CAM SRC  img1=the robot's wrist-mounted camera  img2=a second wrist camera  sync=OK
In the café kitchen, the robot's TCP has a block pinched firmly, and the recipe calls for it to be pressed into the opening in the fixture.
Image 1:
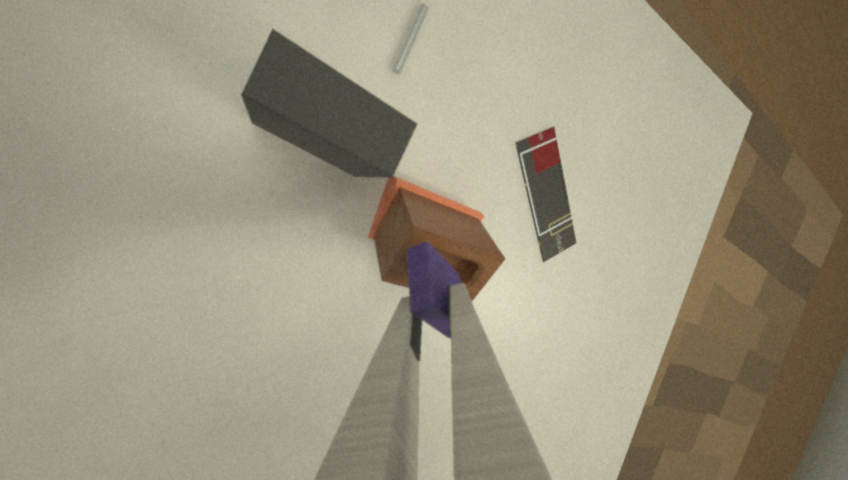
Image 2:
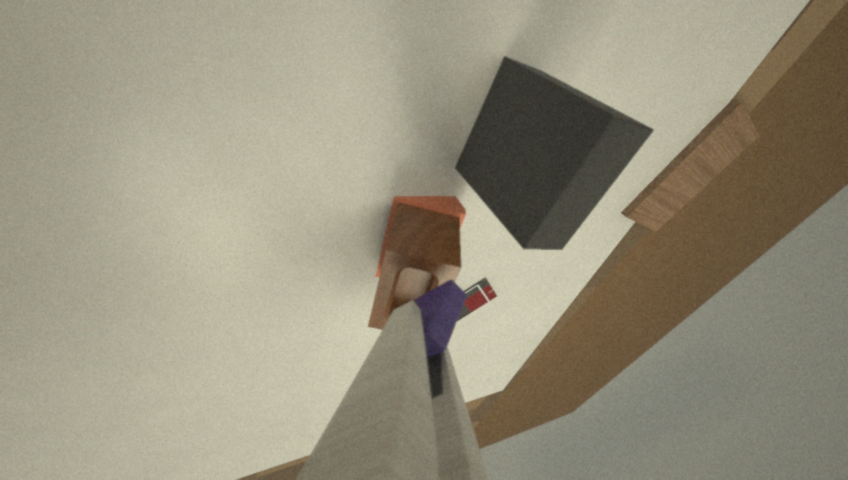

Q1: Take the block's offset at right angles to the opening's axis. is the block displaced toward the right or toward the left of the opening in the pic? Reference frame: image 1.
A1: toward the left
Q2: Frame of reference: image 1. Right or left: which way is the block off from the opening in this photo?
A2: It's off to the left.
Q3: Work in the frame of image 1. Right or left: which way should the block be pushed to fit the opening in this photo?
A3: It should be pushed to the right.
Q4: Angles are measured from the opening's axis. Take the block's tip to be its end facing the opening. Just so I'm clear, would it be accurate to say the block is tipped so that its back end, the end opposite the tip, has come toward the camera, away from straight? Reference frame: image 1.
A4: No
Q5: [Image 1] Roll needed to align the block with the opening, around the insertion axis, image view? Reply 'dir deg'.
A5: ccw 28
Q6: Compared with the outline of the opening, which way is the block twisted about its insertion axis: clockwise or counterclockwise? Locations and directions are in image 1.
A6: It's twisted clockwise.
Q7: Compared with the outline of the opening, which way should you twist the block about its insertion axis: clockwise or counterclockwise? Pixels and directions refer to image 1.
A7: Twist it counterclockwise.
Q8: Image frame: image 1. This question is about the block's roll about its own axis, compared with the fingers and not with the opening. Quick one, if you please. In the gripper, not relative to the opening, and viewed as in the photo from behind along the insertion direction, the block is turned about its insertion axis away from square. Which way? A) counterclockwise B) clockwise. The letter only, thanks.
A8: A
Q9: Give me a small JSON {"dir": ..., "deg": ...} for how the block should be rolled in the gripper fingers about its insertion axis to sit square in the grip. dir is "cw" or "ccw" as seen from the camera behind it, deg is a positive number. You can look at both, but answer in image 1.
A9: {"dir": "cw", "deg": 13}
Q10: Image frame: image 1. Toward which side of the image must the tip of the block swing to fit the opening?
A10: Left
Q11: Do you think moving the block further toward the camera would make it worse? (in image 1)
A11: Yes
